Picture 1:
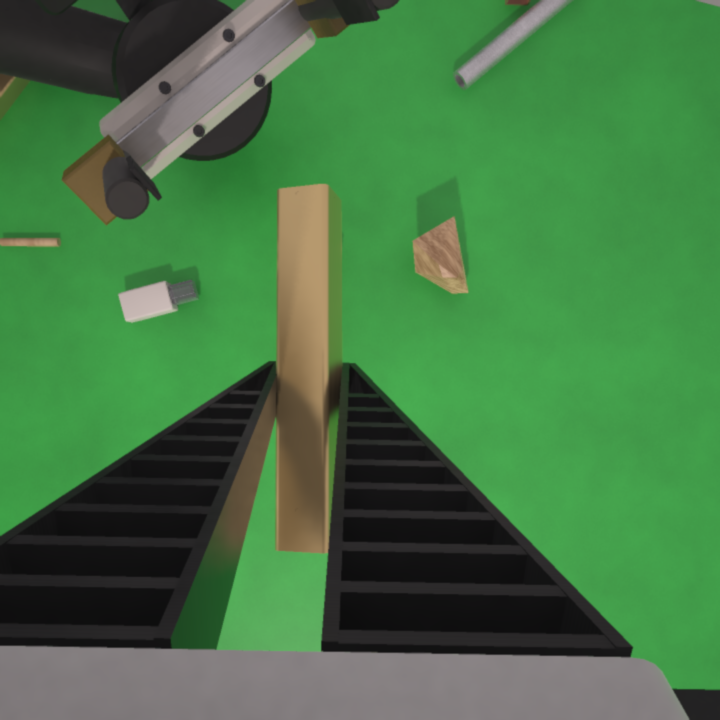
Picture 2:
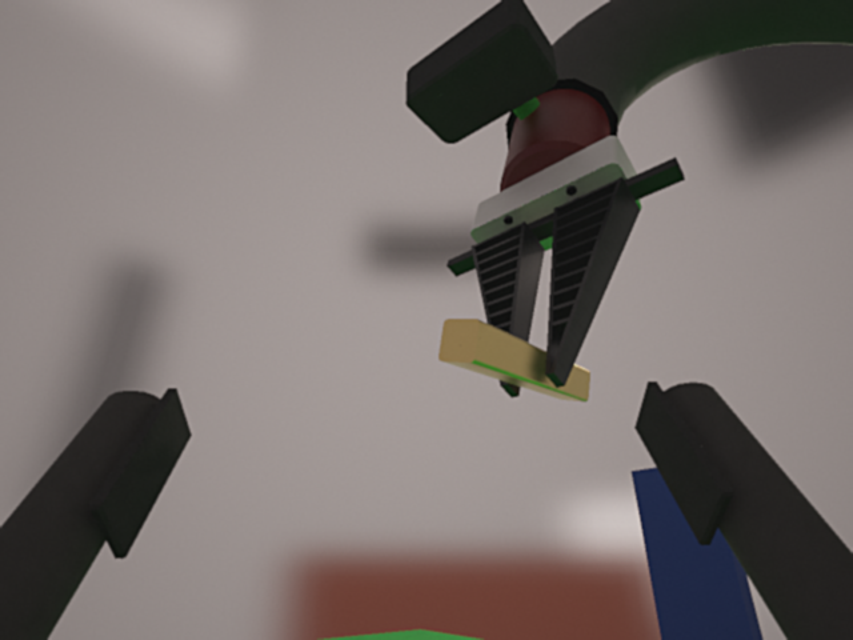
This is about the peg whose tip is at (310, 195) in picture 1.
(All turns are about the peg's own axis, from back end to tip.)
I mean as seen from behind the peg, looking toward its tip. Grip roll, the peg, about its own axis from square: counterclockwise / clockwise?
counterclockwise
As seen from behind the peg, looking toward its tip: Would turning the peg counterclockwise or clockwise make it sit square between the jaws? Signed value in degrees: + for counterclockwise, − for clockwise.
-16
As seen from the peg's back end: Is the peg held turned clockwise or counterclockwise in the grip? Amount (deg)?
counterclockwise, 16 degrees
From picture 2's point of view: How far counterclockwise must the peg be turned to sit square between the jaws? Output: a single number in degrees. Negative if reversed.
+16
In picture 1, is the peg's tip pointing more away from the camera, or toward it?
away
